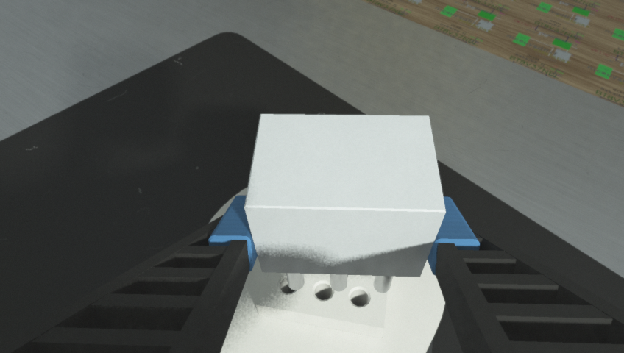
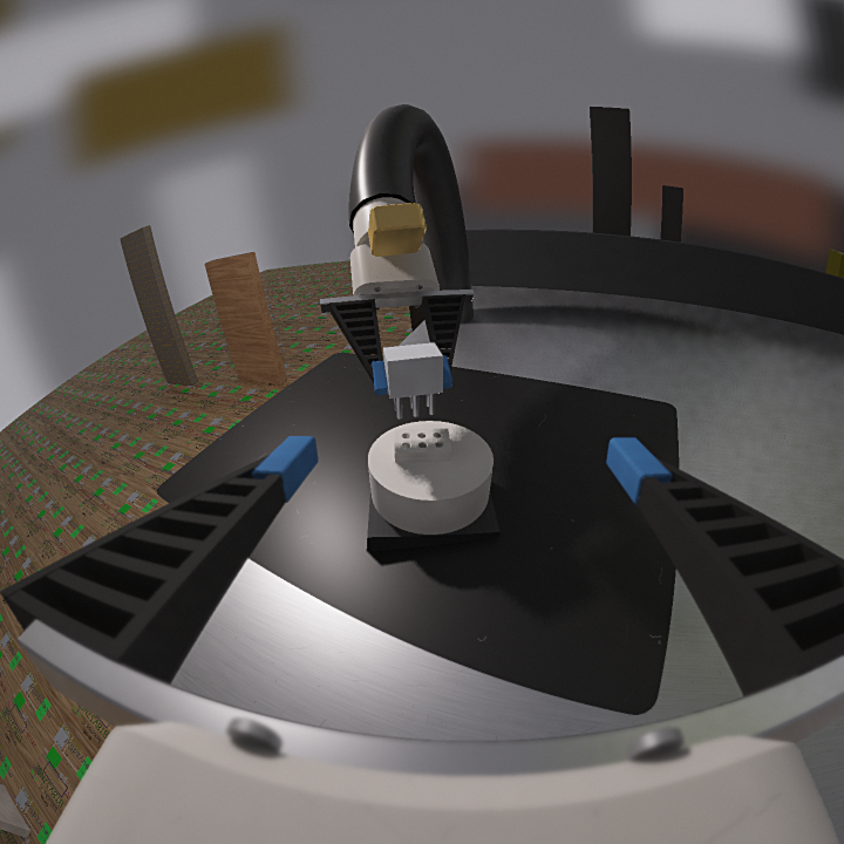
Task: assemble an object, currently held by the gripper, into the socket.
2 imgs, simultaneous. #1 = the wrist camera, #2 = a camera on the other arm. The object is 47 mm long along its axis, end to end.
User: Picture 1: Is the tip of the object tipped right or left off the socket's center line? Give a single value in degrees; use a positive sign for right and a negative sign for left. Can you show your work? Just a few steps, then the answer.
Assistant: Tip at x=338, y=264
30 mm back along its center line: x=341, y=205
If it were straight, that would be at x=338, y=202
The difference has a component of 2.8 px right
At about 4.28 px/mm, that's 2.8 / 4.28 = 0.7 mm
Its tail end leans asin(0.7 / 30) = 1° that way, so its tip points left
So: -1
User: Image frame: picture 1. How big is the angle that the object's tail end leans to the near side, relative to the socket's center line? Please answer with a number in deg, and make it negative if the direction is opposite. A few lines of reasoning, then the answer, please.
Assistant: If it were straight, the object would be seen about 28° from end-on
It's seen about 27° from end-on
Its tail end leans 28 - 27 = 1° to the near side, so its tip points to the far side
So: +1
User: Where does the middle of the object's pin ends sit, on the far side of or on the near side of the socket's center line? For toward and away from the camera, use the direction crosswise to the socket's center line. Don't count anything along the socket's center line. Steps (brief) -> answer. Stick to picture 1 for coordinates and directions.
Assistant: Picture 1: tip at x=338, y=264, socket at x=326, y=274
Picture 2: tip at x=414, y=411, socket at x=422, y=440
Let g be the gap along the axis, d the offset away from picture 1's camera, and s the offset to the right in picture 1
s ≈ 3.9 mm
In picture 1 it looks 2.7 mm out along the axis: 0.45 g + 0.89 d - 0.03 s = 2.7
In picture 2 it looks 21.3 mm out along the axis: 0.81 g - 0.58 d - 0.14 s = 21.3
Solving: g = 21.5 mm, d = -7.7 mm
So: Near side
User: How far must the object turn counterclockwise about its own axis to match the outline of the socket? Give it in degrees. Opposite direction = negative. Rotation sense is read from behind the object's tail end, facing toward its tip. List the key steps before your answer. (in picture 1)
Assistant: Across its tip, its midline runs from x=291, y=262 to x=386, y=265
Matched to the socket, that would run from x=293, y=256 to x=386, y=272
So it's rolled about 9° counterclockwise
So: -9
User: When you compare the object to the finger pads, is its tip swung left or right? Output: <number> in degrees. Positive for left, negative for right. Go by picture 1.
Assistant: +1
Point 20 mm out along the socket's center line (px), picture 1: x=325, y=243
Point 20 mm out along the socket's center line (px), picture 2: x=422, y=417
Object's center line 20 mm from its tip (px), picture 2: x=413, y=386
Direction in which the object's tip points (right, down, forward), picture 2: [0.01, 0.85, 0.53]
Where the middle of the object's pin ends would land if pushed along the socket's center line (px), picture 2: x=414, y=434
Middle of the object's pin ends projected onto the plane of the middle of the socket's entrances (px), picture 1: x=339, y=295
